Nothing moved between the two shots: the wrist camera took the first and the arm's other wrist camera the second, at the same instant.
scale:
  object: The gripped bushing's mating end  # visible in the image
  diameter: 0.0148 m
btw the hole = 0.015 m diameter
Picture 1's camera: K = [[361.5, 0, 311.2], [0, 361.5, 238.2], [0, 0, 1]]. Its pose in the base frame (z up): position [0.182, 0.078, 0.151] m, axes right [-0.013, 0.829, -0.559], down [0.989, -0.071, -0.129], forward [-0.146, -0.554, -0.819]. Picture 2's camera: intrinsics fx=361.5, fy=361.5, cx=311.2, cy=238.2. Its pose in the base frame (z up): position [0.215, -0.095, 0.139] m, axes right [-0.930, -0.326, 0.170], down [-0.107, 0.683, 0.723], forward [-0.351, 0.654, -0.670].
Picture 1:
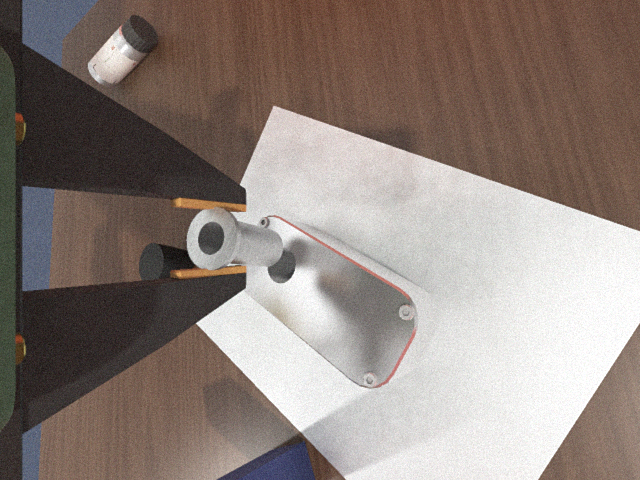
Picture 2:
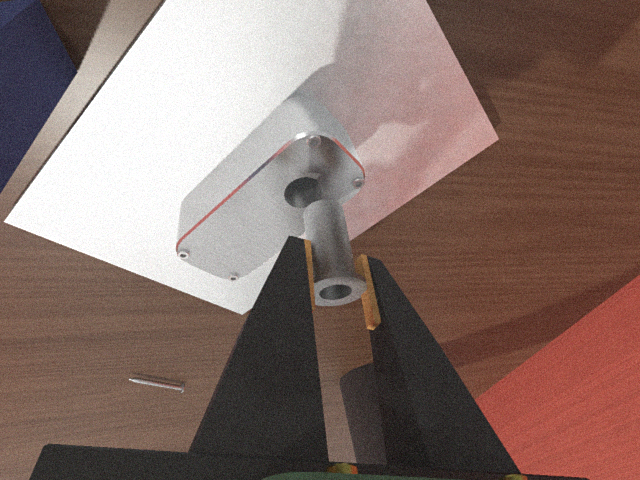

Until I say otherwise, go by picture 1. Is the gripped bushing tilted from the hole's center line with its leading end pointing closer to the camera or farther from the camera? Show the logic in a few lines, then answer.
If it were straight, the gripped bushing would be seen about 42° from end-on
It's seen about 33° from end-on
Its back end leans 42 - 33 = 9° closer to the camera, so its leading end points farther from the camera
Answer: Farther
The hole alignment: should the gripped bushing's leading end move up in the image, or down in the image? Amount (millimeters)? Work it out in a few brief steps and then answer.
Leading end at (266, 247), hole at (281, 265)
Gap along the axis ≈ 9.6 mm
Pushed straight in, it lands at (282, 250)
Its miss has a component of 14.9 px up in the image
Scale that way ≈ 2.42 px/mm
Offset = 14.9 / 2.42 = 6.2 mm
Answer: 6.2 mm down
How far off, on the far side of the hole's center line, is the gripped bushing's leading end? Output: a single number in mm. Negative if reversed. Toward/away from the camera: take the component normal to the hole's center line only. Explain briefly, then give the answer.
Picture 1: leading end at (266, 247), hole at (281, 265)
Picture 2: leading end at (323, 213), hole at (303, 193)
Let g be the gap along the axis, d the offset away from picture 1's camera, and s the offset downward in picture 1
s ≈ -6.2 mm
In picture 1 it looks 6.4 mm out along the axis: 0.63 g + 0.78 d + 0.03 s = 6.4
In picture 2 it looks 8.7 mm out along the axis: 0.65 g - 0.6 d - 0.46 s = 8.7
Solving: g = 9.6 mm, d = 0.7 mm
Answer: 0.7
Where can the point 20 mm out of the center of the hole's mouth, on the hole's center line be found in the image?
(246, 261)
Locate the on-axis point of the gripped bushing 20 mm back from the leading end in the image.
(235, 242)
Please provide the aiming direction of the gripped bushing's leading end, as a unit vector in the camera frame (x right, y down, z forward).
[0.43, 0.12, 0.90]
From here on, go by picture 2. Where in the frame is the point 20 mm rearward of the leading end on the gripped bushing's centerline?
(330, 259)
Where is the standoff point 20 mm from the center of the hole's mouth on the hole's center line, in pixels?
(312, 230)
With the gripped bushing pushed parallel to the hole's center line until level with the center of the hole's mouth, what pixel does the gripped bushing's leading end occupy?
(318, 196)
